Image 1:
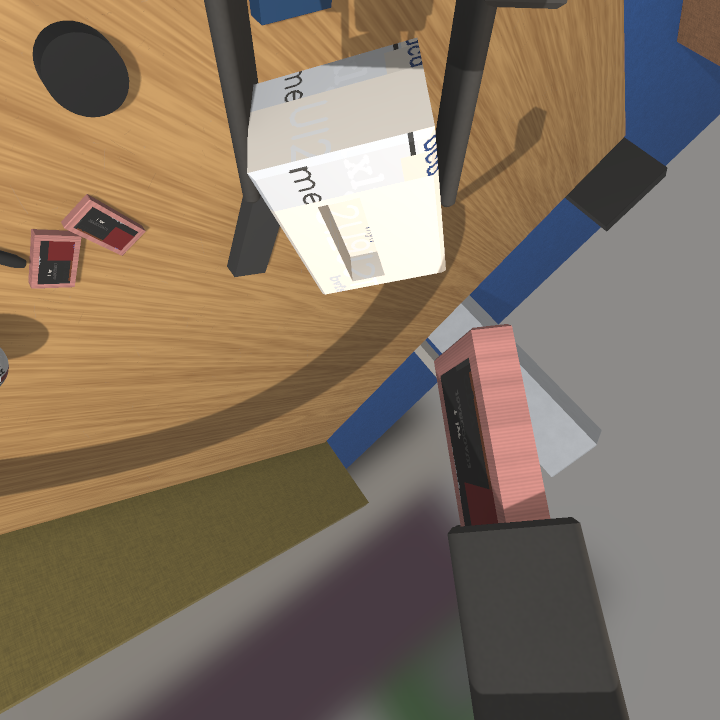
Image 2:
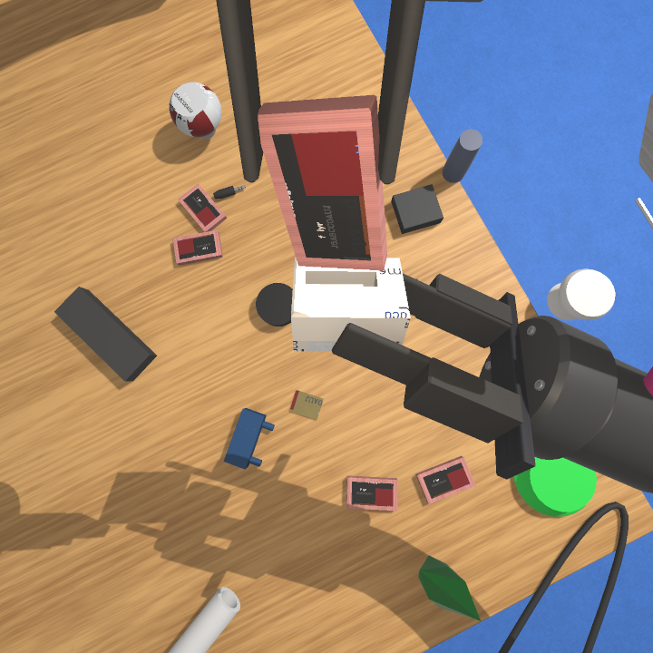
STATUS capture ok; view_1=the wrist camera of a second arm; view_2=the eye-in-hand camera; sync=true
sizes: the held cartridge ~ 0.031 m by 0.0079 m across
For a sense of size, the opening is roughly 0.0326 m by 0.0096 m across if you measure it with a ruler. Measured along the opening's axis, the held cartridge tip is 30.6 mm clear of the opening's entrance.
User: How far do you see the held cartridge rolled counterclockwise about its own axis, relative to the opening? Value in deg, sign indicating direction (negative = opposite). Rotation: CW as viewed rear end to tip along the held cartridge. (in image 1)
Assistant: -15.0
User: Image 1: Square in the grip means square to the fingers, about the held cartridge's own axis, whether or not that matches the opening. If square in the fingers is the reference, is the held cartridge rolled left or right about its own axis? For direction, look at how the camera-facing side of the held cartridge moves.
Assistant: Right
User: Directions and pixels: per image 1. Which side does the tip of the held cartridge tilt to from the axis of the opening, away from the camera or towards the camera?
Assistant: Towards
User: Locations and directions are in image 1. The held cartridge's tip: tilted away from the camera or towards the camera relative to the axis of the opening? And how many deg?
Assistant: Towards, 11.0 degrees
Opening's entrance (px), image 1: (355, 245)
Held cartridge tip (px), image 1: (466, 343)
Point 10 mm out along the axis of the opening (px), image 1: (358, 279)
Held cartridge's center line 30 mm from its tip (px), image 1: (491, 482)
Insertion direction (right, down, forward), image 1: [-0.08, -0.93, 0.36]
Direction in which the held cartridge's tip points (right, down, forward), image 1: [-0.13, -0.97, 0.18]
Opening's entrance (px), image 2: (341, 278)
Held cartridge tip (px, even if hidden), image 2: (342, 261)
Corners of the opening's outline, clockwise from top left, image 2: (305, 270), (376, 271), (377, 286), (304, 285)
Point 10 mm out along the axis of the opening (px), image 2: (342, 262)
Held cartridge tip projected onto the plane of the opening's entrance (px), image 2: (338, 316)
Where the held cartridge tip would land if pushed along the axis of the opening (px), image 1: (445, 231)
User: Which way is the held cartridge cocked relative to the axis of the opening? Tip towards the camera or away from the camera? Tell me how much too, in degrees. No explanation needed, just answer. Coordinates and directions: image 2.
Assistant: Away, 1.2 degrees
